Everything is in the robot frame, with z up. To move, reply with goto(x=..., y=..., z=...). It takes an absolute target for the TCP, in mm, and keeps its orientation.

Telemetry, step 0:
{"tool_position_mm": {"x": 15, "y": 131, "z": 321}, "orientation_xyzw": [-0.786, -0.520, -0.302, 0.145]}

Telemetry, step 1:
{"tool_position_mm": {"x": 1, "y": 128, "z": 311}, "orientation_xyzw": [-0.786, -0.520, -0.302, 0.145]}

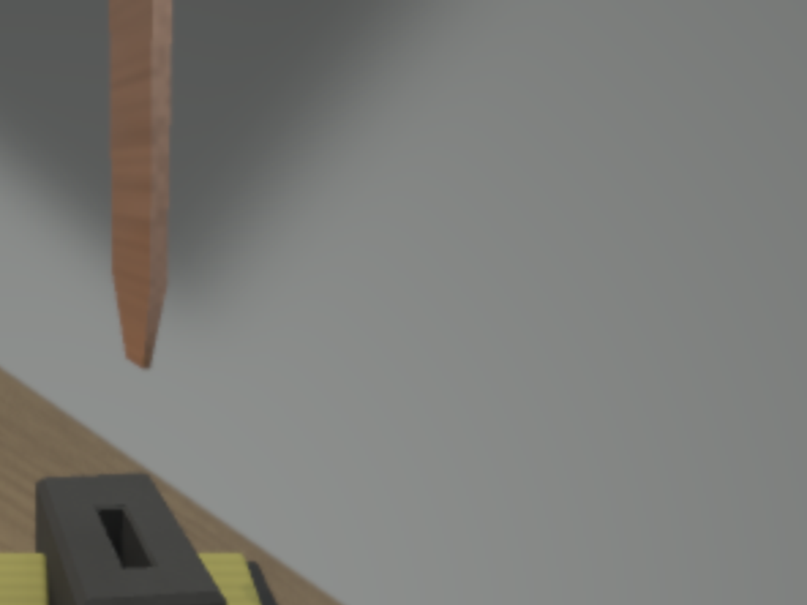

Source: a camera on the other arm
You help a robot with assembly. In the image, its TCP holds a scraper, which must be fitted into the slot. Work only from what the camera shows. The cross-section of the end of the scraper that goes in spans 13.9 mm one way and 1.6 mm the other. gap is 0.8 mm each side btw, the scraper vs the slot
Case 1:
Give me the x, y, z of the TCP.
{"x": 1, "y": 128, "z": 311}
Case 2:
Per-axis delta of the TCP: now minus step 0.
{"x": -14, "y": -3, "z": -10}
